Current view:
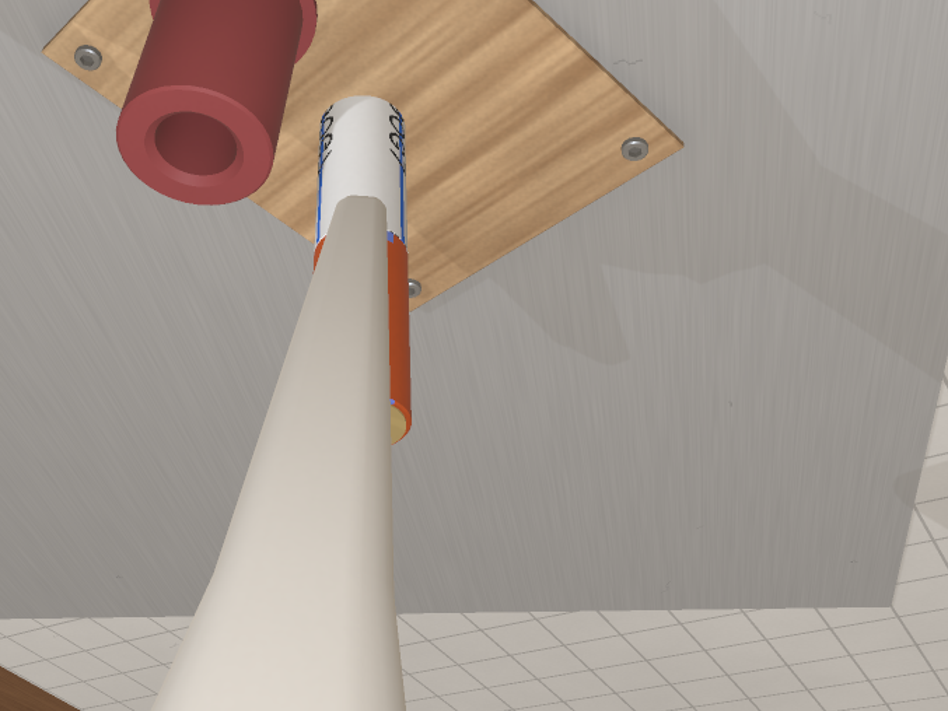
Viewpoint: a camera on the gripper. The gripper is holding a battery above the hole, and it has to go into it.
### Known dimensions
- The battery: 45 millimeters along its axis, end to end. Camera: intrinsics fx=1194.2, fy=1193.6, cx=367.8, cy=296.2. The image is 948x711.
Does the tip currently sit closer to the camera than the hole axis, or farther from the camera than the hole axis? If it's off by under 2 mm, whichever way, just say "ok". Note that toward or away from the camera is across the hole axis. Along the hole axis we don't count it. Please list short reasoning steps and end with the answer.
Tip at (362, 125), hole at (194, 150)
Gap along the axis ≈ 2.2 mm
Pushed straight in, it lands at (364, 114)
Its miss has a component of 72.9 px closer to the camera
Scale that way ≈ 5.88 px/mm
Offset = 72.9 / 5.88 = 12.4 mm
Answer: closer
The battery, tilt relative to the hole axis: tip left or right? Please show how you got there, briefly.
Tip at (362, 125)
10 mm back along its center line: (361, 183)
If it were straight, that would be at (354, 181)
The difference has a component of 7.8 px right
At about 8.47 px/mm, that's 7.8 / 8.47 = 0.9 mm
Its tail end leans asin(0.9 / 10) = 5° that way, so its tip points left
Answer: left
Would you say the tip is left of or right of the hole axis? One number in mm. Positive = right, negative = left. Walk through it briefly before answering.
Tip at (362, 125), hole at (194, 150)
Gap along the axis ≈ 2.2 mm
Pushed straight in, it lands at (364, 114)
Its miss has a component of 158.5 px right
Scale that way ≈ 7.89 px/mm
Offset = 158.5 / 7.89 = 20.1 mm
Answer: 20.1
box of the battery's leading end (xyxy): [321, 94, 403, 155]
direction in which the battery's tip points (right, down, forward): [0.00, -0.77, 0.64]
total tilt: 5°
